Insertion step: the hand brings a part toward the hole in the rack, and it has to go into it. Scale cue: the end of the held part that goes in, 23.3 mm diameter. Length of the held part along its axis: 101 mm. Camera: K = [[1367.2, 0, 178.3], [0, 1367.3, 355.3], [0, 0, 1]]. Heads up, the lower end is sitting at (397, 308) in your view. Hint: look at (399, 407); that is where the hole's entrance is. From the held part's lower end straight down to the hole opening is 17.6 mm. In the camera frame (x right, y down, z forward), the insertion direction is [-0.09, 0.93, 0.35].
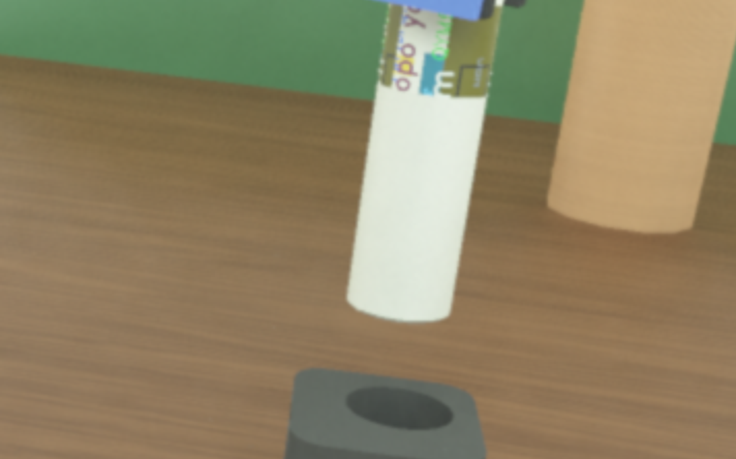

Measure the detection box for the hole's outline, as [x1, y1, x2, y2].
[345, 386, 453, 430]
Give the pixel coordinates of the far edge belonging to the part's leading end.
(399, 295)
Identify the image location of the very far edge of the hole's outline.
(401, 388)
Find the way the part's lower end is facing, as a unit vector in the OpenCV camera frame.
[-0.10, 0.94, 0.34]
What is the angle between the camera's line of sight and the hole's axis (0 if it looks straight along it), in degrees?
68 degrees
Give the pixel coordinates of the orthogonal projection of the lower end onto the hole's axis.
(411, 333)
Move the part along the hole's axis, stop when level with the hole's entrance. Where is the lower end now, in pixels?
(386, 379)
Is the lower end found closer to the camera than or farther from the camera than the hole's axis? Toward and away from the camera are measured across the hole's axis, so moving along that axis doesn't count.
farther
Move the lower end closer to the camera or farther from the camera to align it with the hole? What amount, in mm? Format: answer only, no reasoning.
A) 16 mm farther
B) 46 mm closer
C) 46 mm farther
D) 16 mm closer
D
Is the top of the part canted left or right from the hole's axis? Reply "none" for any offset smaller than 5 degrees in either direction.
none
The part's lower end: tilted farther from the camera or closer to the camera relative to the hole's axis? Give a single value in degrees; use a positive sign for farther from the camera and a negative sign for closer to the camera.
-1
